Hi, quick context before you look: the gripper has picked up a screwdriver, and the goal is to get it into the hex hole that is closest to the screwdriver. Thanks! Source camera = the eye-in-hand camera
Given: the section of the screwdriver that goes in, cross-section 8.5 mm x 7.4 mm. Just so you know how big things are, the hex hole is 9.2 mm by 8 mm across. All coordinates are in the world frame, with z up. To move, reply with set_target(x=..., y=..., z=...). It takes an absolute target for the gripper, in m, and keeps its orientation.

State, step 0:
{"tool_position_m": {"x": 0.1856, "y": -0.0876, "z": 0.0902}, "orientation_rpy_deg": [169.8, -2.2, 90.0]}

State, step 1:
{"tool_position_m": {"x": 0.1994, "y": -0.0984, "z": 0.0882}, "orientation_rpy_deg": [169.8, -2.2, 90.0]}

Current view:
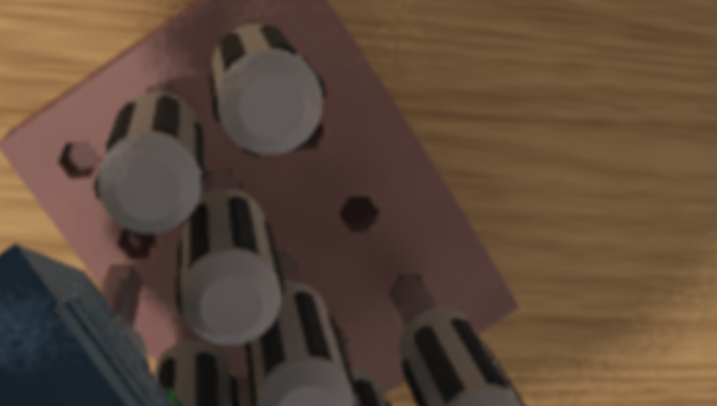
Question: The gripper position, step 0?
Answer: {"x": 0.1856, "y": -0.0876, "z": 0.0902}
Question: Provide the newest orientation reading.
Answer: [169.8, -2.2, 90.0]
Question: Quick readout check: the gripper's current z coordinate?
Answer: 0.0882
